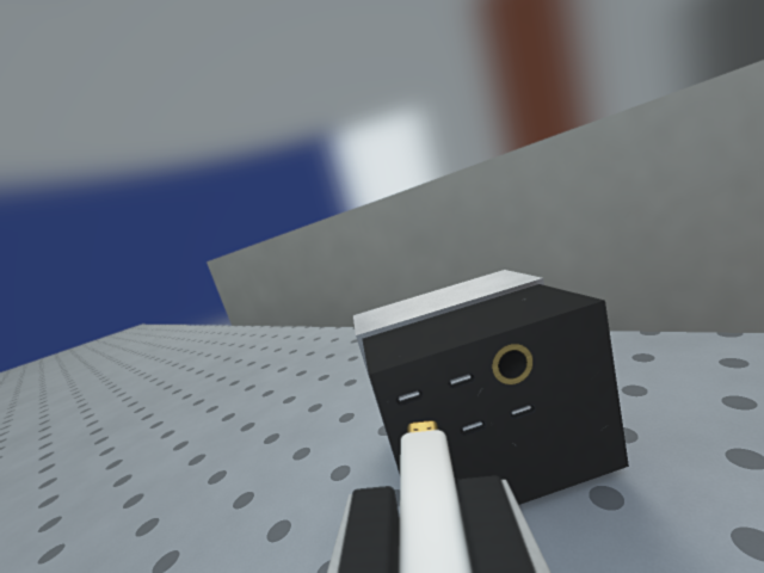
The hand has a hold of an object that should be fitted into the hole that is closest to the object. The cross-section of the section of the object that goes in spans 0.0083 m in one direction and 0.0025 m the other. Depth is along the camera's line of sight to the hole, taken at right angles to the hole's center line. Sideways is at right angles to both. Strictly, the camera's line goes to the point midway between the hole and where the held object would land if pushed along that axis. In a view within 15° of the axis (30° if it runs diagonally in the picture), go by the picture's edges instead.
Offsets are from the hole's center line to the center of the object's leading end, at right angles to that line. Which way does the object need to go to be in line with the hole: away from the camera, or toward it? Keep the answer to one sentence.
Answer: It needs to go toward the camera.

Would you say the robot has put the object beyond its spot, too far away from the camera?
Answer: Yes

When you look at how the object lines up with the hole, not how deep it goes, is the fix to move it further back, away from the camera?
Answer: No

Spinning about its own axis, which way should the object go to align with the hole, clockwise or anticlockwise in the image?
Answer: It should go anticlockwise.

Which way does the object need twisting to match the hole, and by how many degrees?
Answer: Counterclockwise, 6.3°

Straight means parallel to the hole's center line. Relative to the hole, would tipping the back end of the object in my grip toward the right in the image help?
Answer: Yes

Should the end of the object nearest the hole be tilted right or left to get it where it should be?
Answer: left

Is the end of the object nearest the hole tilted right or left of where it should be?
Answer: right
